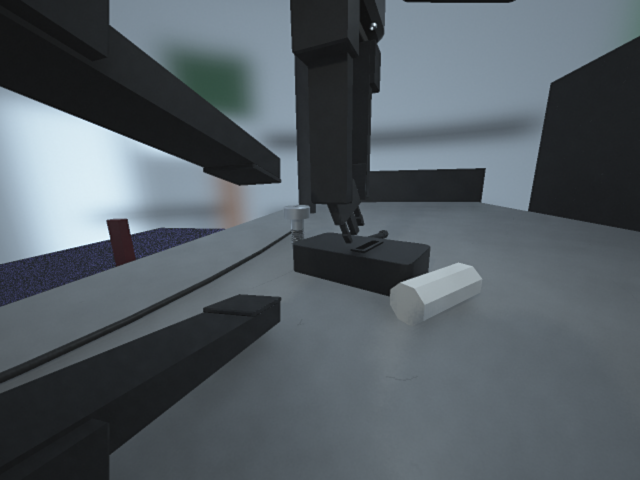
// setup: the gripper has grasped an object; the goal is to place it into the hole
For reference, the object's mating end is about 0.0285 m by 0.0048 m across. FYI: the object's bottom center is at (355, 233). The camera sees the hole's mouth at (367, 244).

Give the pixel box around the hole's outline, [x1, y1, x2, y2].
[354, 240, 379, 249]
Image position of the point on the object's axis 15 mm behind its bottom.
(349, 216)
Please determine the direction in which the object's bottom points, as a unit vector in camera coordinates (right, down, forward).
[0.35, 0.80, 0.48]
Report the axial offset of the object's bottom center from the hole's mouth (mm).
7.6
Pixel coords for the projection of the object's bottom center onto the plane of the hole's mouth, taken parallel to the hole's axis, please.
(355, 242)
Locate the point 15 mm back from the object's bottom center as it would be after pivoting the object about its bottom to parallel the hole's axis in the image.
(355, 213)
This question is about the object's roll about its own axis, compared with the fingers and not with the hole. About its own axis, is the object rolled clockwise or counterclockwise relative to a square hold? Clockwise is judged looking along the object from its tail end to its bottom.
Clockwise
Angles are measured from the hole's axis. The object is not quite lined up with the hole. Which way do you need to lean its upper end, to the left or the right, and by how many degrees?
To the right, 17°
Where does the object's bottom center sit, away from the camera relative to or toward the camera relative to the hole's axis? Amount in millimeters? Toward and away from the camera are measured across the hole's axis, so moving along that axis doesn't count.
Unclear from this view: probably between 1.0 mm toward and 12.0 mm away. I'd look again from closer, or from another side.
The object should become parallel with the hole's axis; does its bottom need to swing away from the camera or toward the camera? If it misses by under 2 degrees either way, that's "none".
Toward
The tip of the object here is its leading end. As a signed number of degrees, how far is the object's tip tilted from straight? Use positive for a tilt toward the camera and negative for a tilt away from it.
-21°
